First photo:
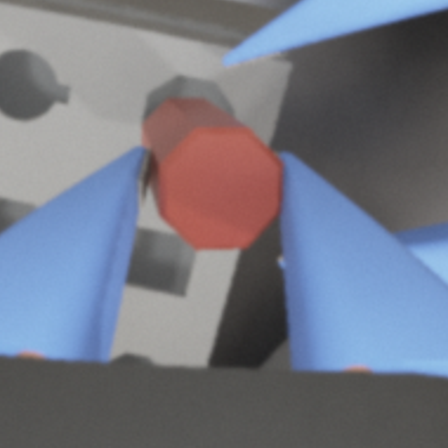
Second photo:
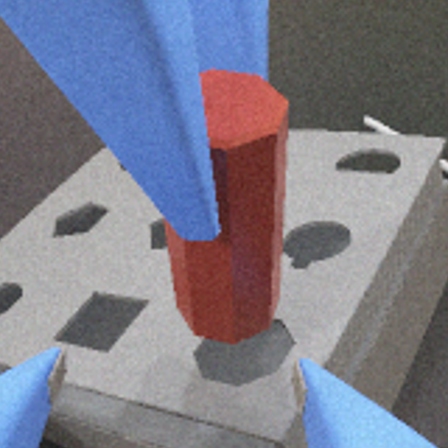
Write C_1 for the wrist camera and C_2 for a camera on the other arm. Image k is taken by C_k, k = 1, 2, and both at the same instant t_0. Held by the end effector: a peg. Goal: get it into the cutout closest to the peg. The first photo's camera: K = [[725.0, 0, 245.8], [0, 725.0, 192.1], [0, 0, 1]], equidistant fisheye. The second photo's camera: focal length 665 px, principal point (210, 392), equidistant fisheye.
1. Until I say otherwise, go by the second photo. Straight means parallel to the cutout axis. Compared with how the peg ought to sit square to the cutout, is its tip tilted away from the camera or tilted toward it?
Away from the camera

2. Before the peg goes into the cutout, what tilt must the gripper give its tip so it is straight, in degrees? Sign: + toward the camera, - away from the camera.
+15.8°

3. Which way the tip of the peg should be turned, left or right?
It should be turned to the right.

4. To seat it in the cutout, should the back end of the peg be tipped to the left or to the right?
left

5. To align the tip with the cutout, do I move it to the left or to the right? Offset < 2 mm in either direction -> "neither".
neither
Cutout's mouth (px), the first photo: (187, 119)
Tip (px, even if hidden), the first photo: (185, 141)
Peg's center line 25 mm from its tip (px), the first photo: (197, 158)
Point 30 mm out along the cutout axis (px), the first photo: (182, 165)
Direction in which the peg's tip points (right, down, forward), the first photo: [-0.20, -0.22, 0.96]
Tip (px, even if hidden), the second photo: (228, 305)
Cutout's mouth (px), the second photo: (243, 348)
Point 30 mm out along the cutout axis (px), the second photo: (214, 256)
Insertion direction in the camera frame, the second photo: [0.26, 0.67, 0.69]
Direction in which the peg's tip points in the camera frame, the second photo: [0.05, 0.50, 0.86]
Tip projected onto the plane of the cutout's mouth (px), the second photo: (241, 347)
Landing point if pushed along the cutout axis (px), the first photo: (187, 120)

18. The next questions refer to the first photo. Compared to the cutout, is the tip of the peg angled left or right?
Left.
